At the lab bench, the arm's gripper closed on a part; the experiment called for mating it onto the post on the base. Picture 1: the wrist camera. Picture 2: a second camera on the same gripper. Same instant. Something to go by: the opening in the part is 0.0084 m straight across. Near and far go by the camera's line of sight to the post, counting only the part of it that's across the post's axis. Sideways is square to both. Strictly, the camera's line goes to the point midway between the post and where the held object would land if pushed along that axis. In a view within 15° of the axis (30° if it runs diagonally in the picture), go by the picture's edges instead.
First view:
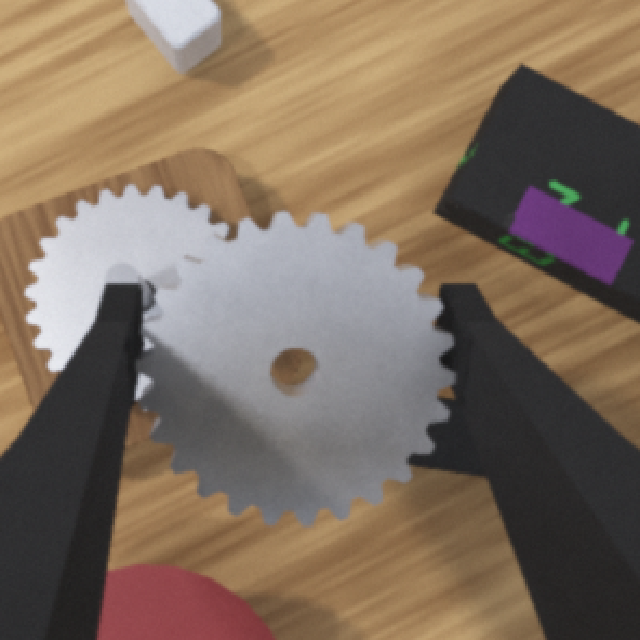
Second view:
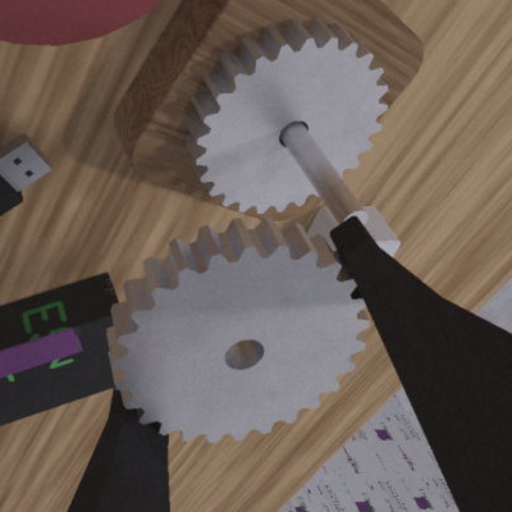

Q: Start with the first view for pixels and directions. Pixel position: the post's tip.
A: (121,279)
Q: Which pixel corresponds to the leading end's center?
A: (291,362)
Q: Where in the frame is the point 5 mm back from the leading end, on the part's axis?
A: (293,367)
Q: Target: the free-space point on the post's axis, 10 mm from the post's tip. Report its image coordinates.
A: (115,273)
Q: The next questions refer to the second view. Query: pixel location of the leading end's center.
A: (232,324)
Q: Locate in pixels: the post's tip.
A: (354,222)
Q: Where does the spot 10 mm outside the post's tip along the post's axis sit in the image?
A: (375,251)
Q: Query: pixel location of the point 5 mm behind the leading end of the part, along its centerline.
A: (238,339)
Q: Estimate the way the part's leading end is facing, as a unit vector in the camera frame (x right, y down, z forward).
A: [-0.22, -0.63, 0.75]
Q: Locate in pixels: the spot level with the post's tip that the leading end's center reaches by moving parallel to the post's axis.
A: (207,272)
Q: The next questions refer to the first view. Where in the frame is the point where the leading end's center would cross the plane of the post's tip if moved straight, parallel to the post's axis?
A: (286,363)
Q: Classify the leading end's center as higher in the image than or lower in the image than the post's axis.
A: Lower
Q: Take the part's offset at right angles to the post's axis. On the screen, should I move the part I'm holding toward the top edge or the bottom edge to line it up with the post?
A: top
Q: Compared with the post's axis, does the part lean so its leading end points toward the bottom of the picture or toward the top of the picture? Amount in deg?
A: 12° up
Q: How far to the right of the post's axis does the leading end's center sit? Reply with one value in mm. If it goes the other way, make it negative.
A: 32.7
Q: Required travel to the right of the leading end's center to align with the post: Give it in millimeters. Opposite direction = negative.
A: -32.7
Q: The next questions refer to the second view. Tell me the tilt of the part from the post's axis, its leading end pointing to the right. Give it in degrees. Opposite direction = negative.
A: 1
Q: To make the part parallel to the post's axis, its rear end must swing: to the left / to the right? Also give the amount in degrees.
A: 1° right
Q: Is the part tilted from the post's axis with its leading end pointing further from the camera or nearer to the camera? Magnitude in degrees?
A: 11° further
